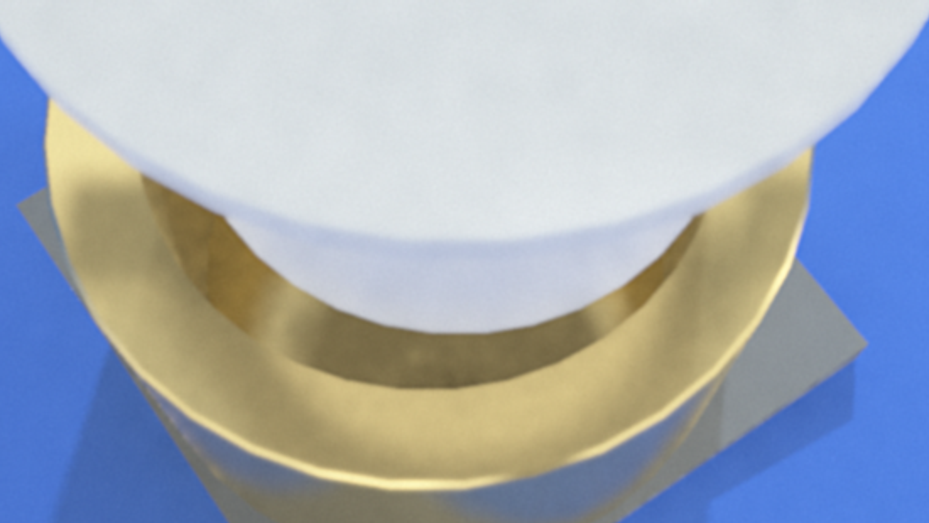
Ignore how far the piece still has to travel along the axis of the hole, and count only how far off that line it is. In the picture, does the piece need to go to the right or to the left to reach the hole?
It needs to go to the left.
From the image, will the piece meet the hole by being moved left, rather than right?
Yes
